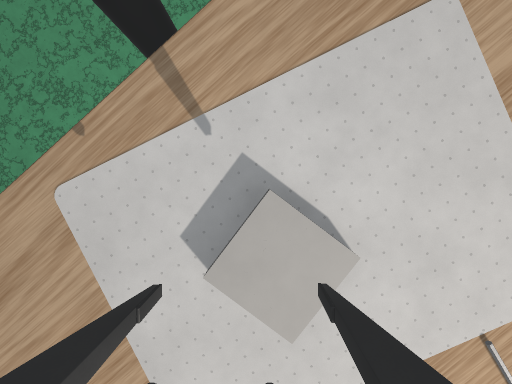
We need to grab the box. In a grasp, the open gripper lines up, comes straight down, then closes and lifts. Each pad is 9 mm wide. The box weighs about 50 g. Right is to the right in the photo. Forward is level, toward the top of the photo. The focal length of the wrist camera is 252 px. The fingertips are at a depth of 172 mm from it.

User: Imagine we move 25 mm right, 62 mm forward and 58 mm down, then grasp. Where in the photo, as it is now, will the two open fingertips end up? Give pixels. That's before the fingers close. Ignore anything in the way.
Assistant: (213, 193) and (331, 192)

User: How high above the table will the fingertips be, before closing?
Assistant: 13 mm

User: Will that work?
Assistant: No.
